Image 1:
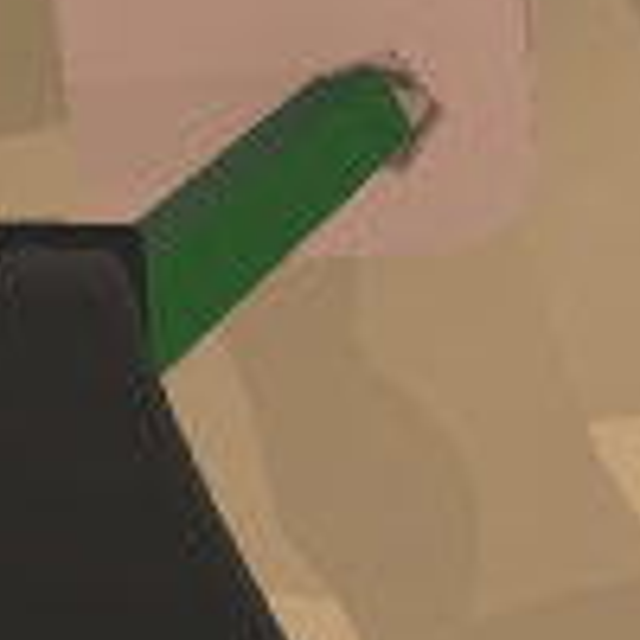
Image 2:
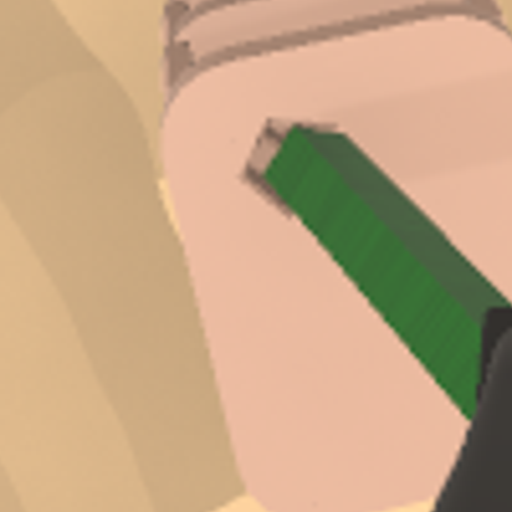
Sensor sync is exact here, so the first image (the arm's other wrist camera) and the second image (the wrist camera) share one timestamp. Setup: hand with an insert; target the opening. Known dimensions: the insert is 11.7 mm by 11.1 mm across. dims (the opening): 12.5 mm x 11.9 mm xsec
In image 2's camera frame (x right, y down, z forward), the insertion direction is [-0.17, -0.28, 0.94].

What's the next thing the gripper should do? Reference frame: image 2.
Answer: Swing the insert's back end 14.5° left and 3.2° closer to the camera, pivoting on its tip. Twist it 9.8° counterclockwise, as seen from its back end. Shift the insert 1.5 mm left. Then slide it straight in.
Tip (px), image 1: (357, 120)
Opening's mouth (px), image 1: (373, 114)
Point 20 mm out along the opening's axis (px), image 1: (360, 186)
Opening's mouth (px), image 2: (296, 165)
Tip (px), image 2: (309, 167)
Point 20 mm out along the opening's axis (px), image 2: (306, 226)
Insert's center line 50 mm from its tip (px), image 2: (460, 335)
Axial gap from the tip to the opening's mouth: 1.5 mm
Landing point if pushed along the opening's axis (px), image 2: (308, 162)
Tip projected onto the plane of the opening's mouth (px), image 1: (358, 115)
